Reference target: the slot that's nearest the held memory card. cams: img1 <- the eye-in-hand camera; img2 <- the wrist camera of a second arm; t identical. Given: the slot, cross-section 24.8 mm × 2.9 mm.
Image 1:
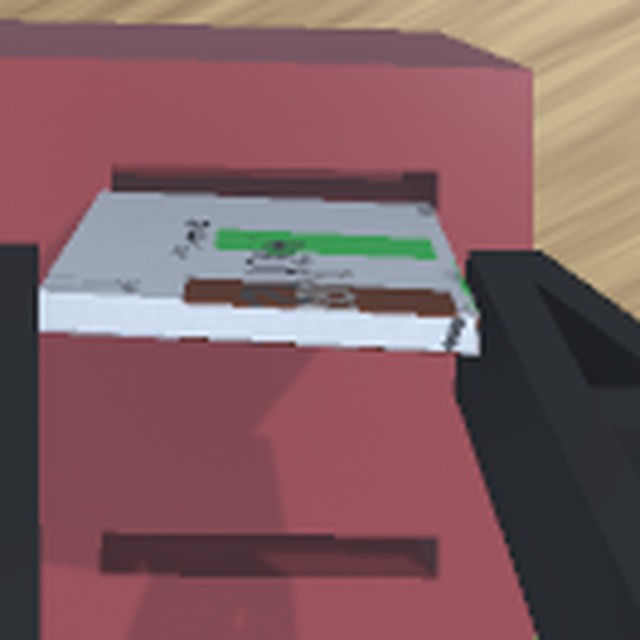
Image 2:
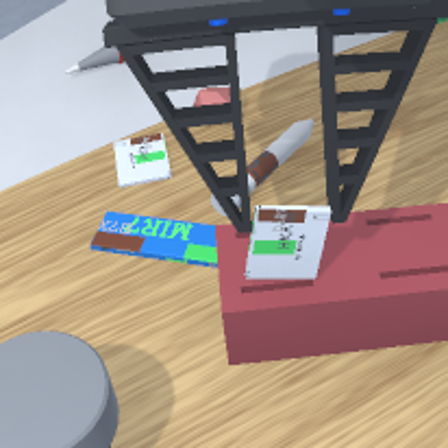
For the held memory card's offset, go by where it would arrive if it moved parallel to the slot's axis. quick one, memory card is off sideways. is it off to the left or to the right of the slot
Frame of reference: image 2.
to the right
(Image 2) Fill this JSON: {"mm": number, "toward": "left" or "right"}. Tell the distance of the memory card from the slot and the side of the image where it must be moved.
{"mm": 1.3, "toward": "left"}
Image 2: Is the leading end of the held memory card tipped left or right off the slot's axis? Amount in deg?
9 degrees left
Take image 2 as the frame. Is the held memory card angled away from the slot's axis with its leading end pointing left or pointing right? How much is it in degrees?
9 degrees left
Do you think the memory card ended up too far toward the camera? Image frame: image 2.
No
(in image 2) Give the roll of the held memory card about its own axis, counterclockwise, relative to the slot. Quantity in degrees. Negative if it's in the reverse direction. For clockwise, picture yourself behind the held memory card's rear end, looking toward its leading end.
0
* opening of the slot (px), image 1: [276, 188]
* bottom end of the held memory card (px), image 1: [264, 212]
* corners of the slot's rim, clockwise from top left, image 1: [111, 164], [439, 171], [439, 211], [110, 205]
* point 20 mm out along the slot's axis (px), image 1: [323, 249]
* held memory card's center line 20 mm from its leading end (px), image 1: [259, 274]
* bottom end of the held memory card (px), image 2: [280, 276]
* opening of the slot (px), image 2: [277, 286]
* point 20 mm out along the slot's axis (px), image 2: [274, 245]
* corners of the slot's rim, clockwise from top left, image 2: [240, 286], [312, 279], [313, 285], [241, 293]
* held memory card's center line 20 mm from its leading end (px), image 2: [288, 234]
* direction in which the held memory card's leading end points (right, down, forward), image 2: [-0.15, 0.68, 0.72]
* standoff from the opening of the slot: 3.5 mm
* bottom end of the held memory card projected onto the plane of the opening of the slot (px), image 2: [280, 283]
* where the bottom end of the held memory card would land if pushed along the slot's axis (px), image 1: [257, 203]
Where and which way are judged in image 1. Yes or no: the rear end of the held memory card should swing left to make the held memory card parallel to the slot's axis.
no
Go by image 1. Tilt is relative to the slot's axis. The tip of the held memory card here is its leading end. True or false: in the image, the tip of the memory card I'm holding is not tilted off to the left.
True
